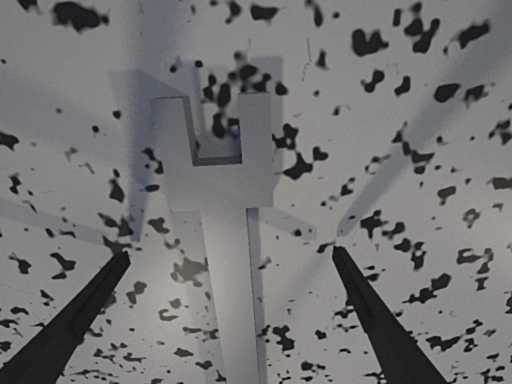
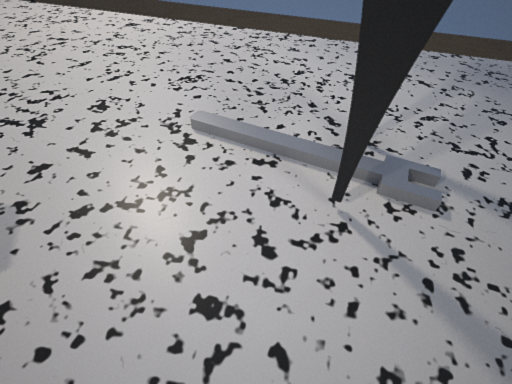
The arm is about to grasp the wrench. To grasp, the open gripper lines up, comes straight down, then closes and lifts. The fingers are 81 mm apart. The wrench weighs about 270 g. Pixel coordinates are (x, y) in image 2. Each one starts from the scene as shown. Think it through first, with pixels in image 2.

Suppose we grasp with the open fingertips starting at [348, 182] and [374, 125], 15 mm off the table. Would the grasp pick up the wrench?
Way in: clear.
Between the pads: nothing. They close 5 mm short of it.
Answer: No

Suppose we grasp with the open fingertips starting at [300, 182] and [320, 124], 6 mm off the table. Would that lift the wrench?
Way in: clear.
The fingers overlap it by 3 mm from their tips.
Width at the pads: 16 mm
Once gripped, the pads press on it about 5° from head-on.
Weight: about 270 g
Center of mass: [313, 153], 2 mm horizontally from the middle of where it's gripped
The pads can hold that.
Answer: Yes

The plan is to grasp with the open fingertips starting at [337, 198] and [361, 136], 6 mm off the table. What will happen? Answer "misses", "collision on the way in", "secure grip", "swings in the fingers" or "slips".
Way in: clear.
The fingers overlap it by 4 mm from their tips.
Width at the pads: 15 mm
Once gripped, the pads press on it head-on.
Weight: about 270 g
Center of mass: [313, 153], 29 mm horizontally from the middle of where it's gripped
The pads can hold that.
Answer: secure grip
